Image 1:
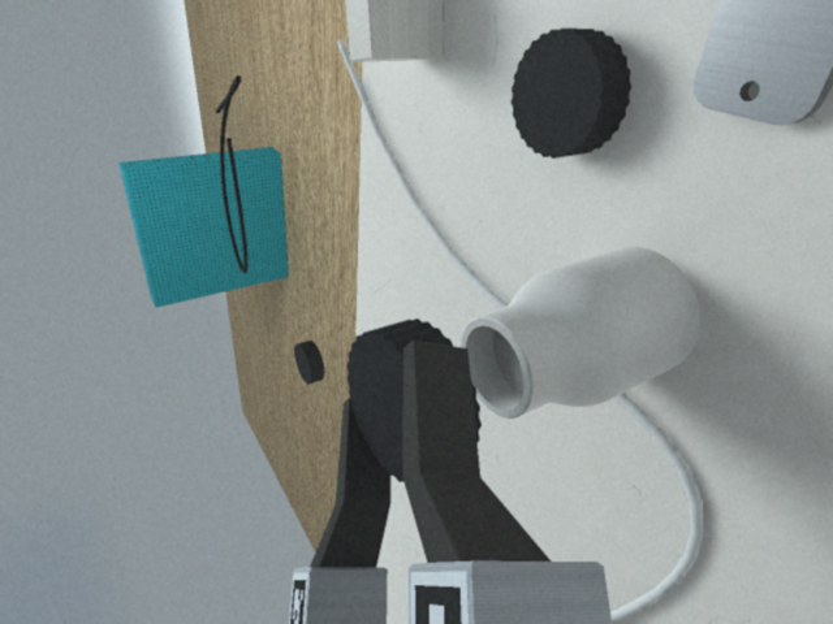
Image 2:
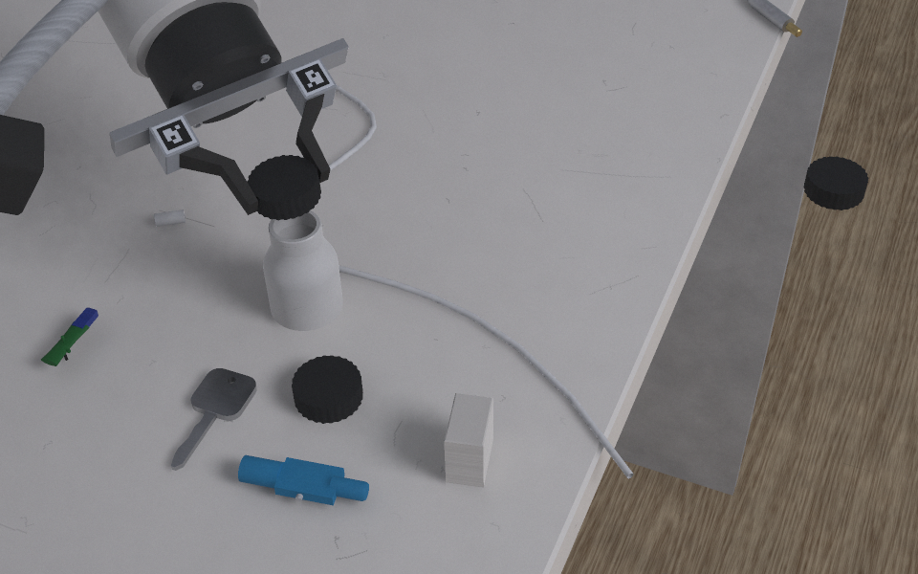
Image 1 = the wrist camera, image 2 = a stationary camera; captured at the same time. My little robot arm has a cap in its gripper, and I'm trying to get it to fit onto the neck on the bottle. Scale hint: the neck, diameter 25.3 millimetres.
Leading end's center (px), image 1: (429, 391)
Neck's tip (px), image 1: (492, 368)
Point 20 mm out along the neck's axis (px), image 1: (422, 396)
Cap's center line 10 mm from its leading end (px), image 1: (391, 407)
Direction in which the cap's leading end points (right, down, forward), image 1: [0.81, -0.23, 0.54]
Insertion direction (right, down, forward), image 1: [0.83, -0.25, 0.49]
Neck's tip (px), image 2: (294, 224)
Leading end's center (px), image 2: (286, 196)
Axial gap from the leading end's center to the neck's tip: 18.9 mm
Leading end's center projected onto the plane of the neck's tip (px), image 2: (291, 226)
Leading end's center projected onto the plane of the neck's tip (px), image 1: (496, 365)
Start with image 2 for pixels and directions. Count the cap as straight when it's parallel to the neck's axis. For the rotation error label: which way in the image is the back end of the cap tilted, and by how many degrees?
Left, 3.0°
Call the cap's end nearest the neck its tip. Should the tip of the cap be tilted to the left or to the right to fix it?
The tip should be tilted to the left.
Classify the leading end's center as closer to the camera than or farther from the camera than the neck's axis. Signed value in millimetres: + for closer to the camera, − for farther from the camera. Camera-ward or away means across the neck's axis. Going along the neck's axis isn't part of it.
0.8
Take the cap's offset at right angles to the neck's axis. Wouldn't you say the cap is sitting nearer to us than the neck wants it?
Yes
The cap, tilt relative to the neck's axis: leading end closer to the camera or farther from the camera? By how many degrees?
1.3° farther
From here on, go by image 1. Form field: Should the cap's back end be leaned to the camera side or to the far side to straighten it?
The back end should be leaned 3.3° to the far side.
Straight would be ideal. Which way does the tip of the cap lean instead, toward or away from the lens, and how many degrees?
Away from the lens, 3.3°
